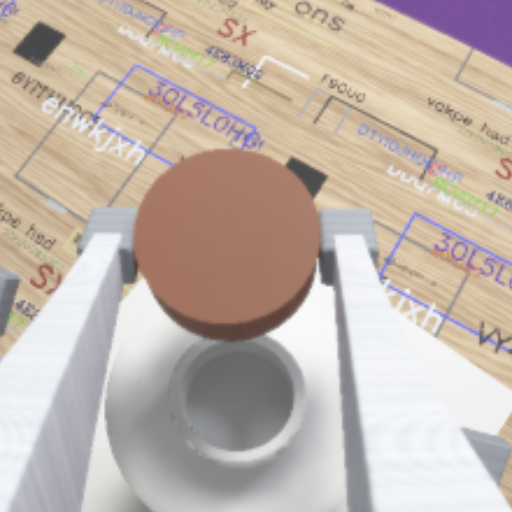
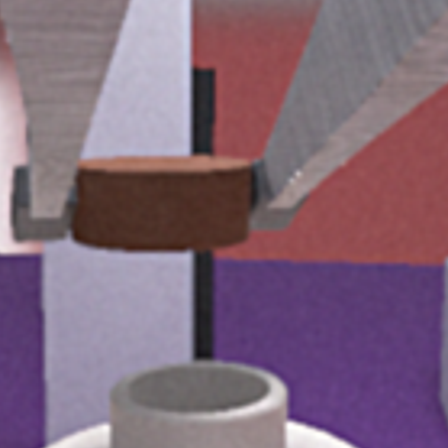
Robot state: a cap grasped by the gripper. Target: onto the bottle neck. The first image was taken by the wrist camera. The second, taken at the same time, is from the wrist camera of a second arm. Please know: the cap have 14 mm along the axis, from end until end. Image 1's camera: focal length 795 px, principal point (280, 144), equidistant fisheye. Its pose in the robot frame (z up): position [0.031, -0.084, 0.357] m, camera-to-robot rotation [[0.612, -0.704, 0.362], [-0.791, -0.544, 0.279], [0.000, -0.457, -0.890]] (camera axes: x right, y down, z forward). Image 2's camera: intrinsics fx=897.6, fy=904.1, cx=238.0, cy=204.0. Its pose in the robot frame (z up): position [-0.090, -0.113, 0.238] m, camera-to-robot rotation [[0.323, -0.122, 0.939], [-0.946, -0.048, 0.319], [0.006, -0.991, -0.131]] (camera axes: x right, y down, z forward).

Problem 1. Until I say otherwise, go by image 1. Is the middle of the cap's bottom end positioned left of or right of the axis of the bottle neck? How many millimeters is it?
0.5 mm left

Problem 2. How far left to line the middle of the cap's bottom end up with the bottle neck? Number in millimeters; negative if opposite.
-0.5

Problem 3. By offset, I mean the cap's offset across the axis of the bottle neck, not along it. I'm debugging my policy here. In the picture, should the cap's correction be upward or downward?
Downward

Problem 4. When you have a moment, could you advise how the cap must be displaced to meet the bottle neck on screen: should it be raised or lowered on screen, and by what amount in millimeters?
Lowered, 23.8 mm

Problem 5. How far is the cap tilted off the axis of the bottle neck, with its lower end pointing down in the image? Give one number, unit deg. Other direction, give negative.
0.0
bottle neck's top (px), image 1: (236, 395)
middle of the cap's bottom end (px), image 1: (230, 257)
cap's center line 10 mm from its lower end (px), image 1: (227, 240)
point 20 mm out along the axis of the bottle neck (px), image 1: (231, 378)
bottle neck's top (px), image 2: (198, 387)
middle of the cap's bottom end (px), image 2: (161, 237)
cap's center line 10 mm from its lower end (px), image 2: (160, 184)
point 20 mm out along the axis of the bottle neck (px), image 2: (198, 271)
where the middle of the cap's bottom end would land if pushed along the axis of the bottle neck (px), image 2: (161, 348)
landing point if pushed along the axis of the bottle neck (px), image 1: (236, 289)

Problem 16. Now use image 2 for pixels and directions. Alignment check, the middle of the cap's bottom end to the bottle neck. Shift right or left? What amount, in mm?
6.6 mm right

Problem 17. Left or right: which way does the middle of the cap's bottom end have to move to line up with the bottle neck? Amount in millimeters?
6.6 mm right
